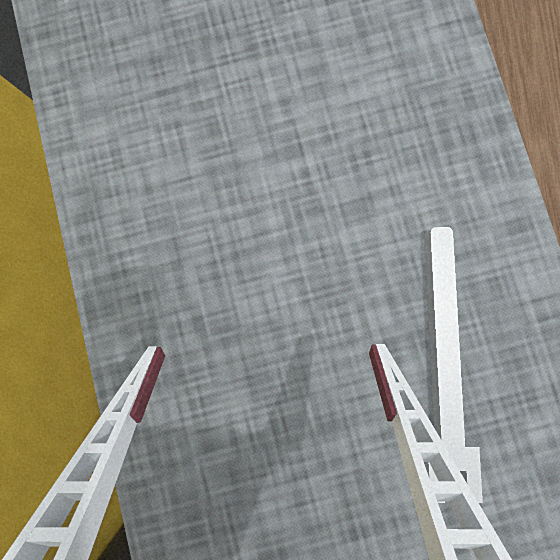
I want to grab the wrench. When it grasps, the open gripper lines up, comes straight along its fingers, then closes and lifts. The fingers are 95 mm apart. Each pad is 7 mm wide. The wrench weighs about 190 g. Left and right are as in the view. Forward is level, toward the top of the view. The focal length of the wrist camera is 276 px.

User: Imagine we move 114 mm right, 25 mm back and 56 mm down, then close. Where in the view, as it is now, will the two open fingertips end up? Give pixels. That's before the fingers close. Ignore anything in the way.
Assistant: (374, 373) and (523, 372)

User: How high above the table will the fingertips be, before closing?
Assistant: 6 mm

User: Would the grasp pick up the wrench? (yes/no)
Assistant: yes
